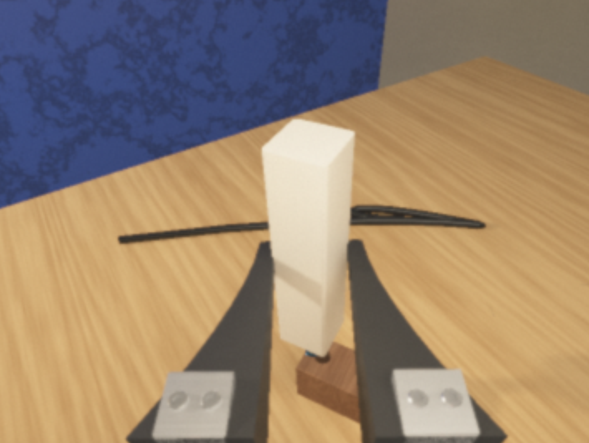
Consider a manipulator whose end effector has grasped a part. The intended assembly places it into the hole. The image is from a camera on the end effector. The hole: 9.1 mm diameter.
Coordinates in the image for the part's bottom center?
(312, 350)
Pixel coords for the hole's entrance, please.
(322, 356)
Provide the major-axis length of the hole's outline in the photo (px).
17
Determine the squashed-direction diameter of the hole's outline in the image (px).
15
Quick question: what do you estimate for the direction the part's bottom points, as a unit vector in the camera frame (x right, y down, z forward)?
[0.03, 0.71, 0.71]
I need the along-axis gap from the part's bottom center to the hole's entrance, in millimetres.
12.1
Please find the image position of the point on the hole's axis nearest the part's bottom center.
(323, 343)
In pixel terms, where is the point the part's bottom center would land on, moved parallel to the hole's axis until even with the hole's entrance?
(312, 363)
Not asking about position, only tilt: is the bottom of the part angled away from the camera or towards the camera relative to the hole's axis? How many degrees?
0 degrees
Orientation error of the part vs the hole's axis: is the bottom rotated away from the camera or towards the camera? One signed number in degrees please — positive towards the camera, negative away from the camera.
0
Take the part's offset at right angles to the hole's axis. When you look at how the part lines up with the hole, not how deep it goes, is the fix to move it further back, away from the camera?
Yes
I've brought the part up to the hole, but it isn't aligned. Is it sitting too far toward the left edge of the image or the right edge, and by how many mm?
The left edge, 5.1 mm
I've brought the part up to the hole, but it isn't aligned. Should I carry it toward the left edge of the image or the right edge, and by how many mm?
The right edge, 5.1 mm
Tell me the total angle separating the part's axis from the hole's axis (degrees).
1
